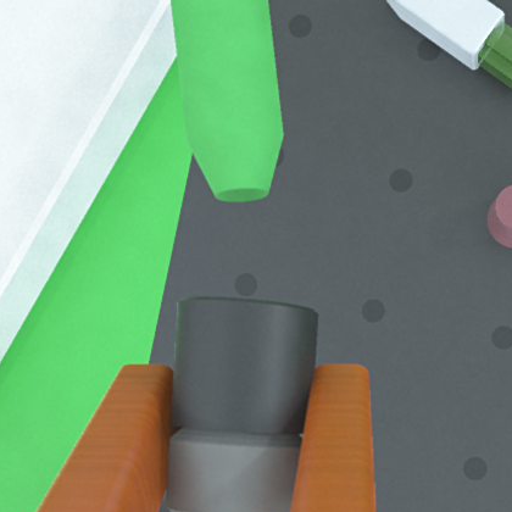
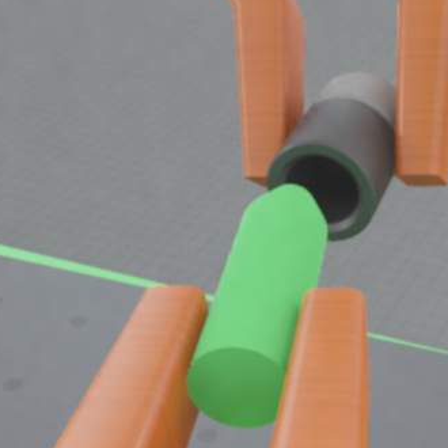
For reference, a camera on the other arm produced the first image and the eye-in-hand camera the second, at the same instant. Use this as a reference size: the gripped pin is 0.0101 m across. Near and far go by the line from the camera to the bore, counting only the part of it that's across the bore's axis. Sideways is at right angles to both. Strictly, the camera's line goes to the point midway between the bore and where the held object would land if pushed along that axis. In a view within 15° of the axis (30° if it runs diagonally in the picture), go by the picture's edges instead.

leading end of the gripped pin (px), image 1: (242, 195)
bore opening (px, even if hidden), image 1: (249, 305)
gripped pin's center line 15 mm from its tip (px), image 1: (225, 53)
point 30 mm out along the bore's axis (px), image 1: (266, 33)
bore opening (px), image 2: (320, 193)
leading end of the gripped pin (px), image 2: (292, 204)
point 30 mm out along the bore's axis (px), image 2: (241, 324)
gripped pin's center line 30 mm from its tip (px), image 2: (249, 354)
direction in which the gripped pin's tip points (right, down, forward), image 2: [0.02, -0.61, 0.79]
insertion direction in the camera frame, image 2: [0.19, -0.60, 0.77]
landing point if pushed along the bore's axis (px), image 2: (318, 162)
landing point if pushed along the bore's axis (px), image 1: (235, 300)

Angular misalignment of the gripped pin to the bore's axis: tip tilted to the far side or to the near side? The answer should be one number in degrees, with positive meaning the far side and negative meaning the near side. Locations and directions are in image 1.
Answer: -3

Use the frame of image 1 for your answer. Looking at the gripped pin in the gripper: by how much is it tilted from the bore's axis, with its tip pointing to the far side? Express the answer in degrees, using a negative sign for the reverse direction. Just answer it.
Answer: -3

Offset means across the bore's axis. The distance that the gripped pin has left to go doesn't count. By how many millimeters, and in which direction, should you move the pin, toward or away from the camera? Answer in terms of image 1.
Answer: 4.4 mm away from the camera

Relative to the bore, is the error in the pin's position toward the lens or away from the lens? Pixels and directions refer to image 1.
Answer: Toward the lens

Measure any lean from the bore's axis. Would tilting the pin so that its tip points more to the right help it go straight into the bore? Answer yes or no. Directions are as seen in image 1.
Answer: no

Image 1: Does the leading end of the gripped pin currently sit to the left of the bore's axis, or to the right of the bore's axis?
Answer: left

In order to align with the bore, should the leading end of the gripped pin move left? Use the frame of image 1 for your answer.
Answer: no

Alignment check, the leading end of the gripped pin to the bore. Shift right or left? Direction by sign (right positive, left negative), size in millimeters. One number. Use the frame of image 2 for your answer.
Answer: 2.3
